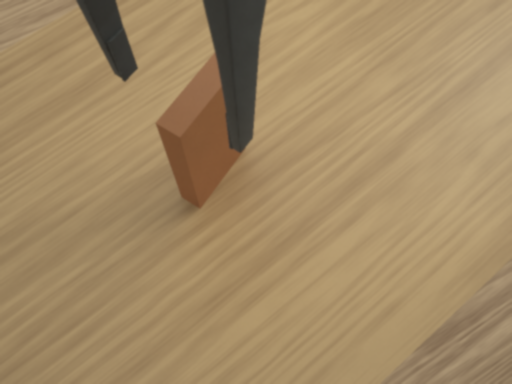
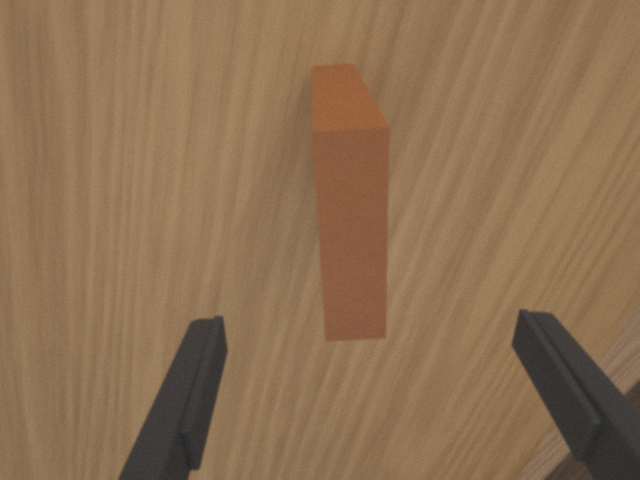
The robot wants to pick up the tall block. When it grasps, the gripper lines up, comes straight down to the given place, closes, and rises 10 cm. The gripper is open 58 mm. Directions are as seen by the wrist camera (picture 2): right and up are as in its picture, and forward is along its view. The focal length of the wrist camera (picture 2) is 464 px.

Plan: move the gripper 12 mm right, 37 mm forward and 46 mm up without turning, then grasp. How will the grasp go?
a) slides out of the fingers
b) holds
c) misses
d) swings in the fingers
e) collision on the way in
b

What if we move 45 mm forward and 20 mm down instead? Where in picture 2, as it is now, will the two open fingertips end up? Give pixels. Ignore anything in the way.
(256, 369) and (451, 365)

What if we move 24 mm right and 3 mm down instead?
(343, 349) and (631, 343)

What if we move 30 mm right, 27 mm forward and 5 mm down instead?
(364, 332) and (588, 327)

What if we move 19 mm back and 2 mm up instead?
(201, 341) and (564, 333)

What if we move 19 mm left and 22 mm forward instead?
(168, 315) and (401, 310)

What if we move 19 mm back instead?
(201, 357) and (565, 349)

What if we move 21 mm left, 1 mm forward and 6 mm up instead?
(121, 300) and (408, 294)
